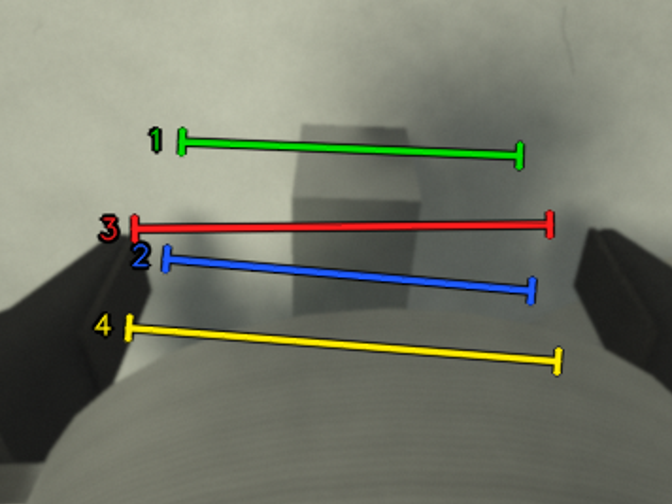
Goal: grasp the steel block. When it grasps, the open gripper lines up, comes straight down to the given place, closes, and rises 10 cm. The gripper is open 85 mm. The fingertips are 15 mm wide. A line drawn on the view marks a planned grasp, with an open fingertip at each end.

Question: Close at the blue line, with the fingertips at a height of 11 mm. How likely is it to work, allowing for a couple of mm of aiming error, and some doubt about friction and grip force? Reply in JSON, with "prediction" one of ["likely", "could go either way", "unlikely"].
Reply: {"prediction": "likely"}
